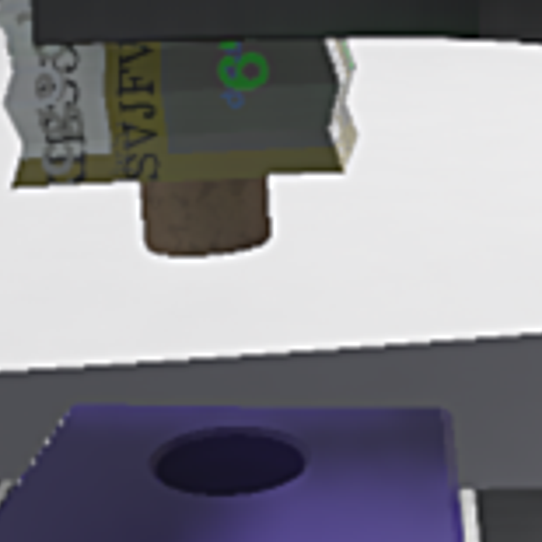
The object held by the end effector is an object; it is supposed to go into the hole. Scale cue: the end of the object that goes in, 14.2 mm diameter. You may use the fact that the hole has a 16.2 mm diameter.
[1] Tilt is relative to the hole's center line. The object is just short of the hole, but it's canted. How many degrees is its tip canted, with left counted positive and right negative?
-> -2°

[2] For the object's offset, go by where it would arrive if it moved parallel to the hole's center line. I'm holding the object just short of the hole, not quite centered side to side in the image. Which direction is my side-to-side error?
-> Leftward.

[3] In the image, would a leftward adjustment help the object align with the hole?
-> No

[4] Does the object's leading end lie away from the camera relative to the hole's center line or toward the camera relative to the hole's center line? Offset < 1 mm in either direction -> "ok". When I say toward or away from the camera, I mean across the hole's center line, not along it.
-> away

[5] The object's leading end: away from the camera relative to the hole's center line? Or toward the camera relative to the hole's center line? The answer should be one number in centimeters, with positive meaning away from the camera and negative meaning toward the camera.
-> 0.87
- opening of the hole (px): (229, 458)
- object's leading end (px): (208, 244)
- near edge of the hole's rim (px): (232, 492)
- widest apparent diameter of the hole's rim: 150 px
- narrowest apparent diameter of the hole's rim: 64 px
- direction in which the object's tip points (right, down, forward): [0.03, 0.97, 0.24]
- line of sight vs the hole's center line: 65 degrees
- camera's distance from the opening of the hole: 11.8 cm
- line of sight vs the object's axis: 78 degrees
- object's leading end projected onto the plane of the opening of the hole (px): (218, 427)
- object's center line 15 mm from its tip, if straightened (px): (202, 106)
